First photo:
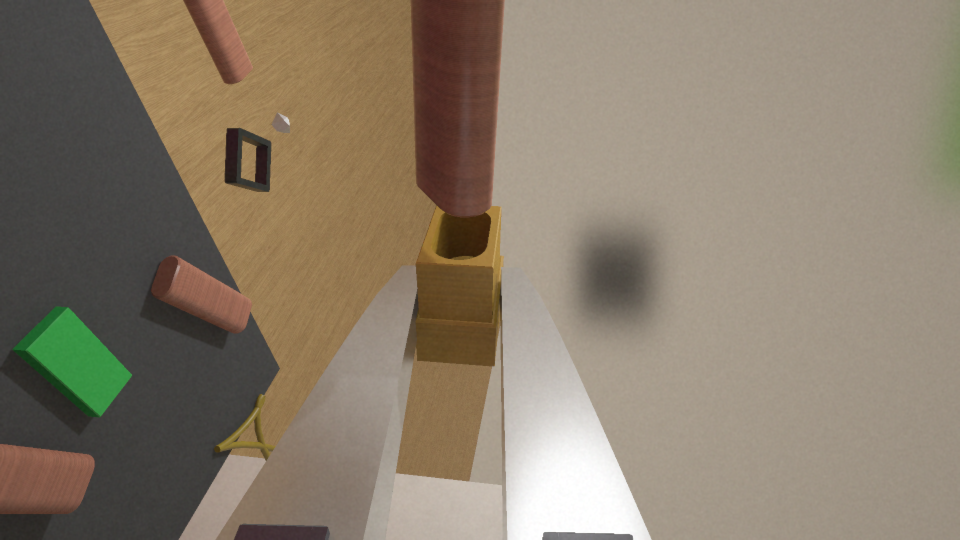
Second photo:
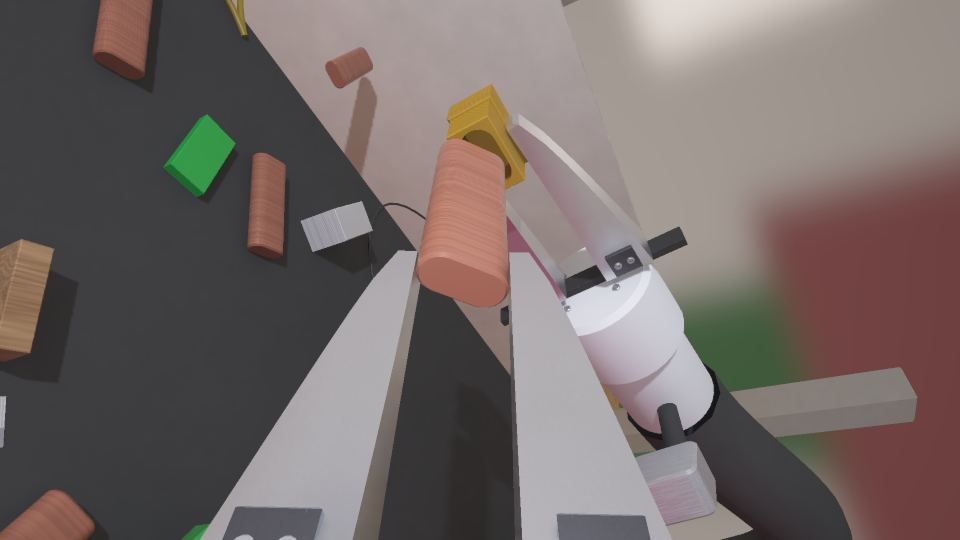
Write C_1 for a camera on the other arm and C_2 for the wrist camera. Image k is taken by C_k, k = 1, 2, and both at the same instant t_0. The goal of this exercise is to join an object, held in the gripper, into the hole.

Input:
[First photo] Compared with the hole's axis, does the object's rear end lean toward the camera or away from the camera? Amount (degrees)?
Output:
0°

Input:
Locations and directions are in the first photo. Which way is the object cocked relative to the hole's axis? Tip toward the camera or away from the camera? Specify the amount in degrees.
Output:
0°

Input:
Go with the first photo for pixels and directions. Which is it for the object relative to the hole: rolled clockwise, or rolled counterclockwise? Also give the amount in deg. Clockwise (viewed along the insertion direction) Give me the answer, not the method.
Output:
Counterclockwise, 35°

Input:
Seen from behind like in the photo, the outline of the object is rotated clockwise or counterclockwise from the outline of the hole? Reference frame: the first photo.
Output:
counterclockwise

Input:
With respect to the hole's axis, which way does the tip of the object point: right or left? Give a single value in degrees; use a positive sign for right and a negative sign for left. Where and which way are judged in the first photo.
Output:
-2

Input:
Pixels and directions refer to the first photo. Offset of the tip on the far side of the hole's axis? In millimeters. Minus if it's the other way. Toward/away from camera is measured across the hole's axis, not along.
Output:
7.1

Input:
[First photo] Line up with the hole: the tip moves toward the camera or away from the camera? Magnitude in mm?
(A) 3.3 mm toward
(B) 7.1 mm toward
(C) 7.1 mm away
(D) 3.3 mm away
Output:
B

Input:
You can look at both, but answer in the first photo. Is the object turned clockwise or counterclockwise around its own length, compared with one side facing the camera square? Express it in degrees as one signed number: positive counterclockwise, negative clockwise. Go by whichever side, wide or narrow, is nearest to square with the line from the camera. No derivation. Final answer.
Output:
27

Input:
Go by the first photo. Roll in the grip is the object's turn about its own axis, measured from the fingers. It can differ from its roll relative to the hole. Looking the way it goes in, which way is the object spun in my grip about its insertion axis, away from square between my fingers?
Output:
Clockwise

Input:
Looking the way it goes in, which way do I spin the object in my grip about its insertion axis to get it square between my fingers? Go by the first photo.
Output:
Counterclockwise

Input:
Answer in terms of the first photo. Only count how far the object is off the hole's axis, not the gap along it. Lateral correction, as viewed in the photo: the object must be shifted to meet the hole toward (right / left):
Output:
Right
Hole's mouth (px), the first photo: [462, 231]
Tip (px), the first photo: [452, 195]
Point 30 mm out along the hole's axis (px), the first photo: [461, 144]
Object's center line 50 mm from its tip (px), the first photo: [455, 32]
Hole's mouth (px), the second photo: [486, 159]
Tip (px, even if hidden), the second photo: [471, 161]
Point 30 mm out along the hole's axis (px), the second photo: [483, 189]
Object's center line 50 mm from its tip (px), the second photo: [467, 215]
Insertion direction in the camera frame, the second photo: [0.05, -0.62, 0.78]
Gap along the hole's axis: 9.8 mm
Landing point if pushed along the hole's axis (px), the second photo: [473, 152]
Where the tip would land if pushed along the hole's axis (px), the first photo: [453, 221]
